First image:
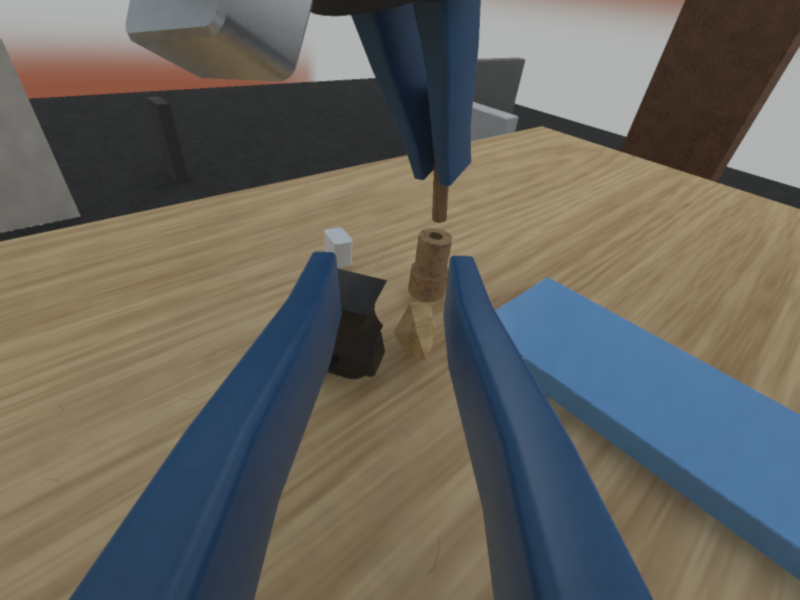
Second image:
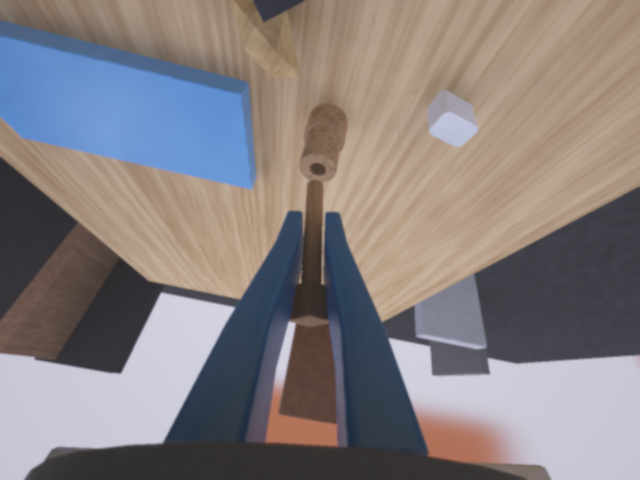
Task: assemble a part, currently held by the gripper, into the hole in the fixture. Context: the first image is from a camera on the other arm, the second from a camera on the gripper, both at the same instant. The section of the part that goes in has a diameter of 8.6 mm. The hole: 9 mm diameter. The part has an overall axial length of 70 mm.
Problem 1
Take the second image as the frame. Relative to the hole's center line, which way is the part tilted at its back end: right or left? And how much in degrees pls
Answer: Right, 7.4°
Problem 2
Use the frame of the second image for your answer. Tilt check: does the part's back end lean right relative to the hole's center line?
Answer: Yes
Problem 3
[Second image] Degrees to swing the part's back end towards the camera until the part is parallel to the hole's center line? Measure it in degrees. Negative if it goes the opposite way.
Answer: -1.4
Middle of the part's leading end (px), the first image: (439, 220)
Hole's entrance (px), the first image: (435, 235)
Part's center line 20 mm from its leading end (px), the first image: (440, 186)
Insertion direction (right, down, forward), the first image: [-0.09, 0.78, 0.62]
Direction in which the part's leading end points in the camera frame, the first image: [0.01, 0.83, 0.56]
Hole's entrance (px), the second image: (317, 169)
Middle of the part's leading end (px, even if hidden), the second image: (315, 184)
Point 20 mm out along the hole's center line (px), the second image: (311, 197)
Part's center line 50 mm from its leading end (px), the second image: (311, 273)
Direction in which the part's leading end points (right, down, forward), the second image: [0.02, -0.86, 0.52]
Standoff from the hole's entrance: 10 mm
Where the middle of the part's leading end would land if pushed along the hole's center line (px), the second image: (318, 171)
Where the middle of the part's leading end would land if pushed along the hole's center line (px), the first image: (436, 234)
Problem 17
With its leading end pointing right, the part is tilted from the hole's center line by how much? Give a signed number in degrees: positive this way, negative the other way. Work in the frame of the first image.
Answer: 6.6
